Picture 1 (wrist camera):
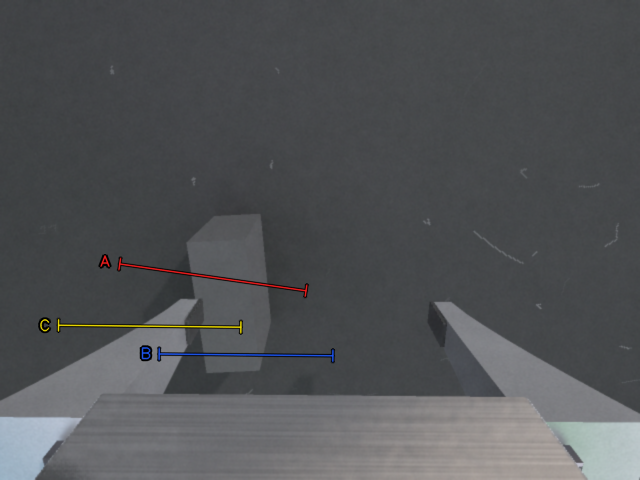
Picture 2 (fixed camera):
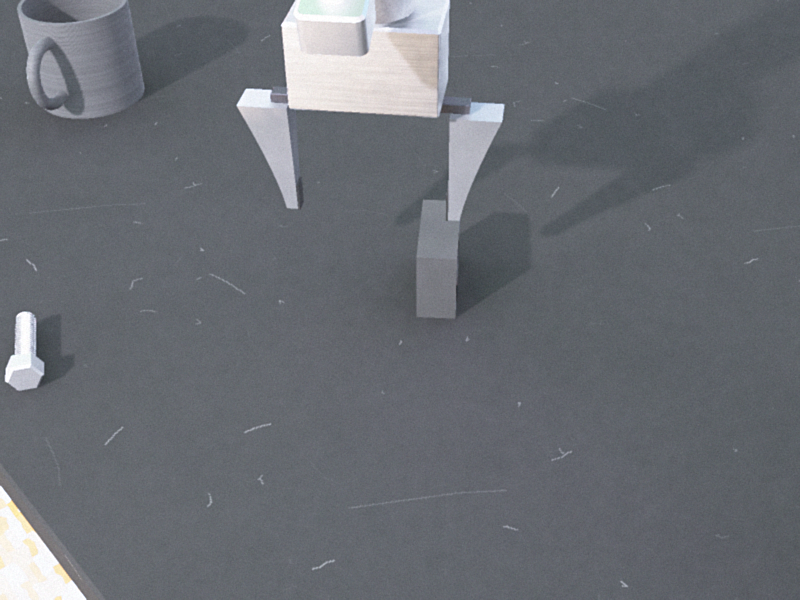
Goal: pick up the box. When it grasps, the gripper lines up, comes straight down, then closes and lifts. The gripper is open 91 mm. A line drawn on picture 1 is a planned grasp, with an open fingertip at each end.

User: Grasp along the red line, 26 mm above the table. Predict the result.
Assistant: It's held firmly, and lifts cleanly.
